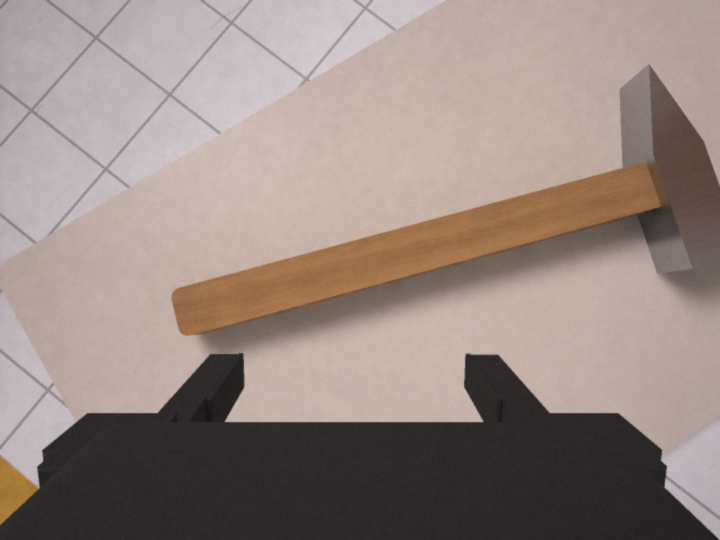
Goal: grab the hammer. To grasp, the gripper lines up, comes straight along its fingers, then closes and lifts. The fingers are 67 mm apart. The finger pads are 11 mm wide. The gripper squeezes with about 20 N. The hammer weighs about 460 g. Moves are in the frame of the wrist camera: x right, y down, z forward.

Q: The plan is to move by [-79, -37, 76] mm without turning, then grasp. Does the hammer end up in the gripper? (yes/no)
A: no

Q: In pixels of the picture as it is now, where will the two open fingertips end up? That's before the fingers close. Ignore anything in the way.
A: [114, 255] and [259, 256]

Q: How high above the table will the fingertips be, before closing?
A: 23 mm

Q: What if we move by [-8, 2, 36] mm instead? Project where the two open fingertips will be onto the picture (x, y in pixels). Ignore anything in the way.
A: [246, 355] and [422, 355]

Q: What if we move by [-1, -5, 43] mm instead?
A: [269, 333] and [438, 334]

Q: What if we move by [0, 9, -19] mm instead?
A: [226, 419] and [480, 419]
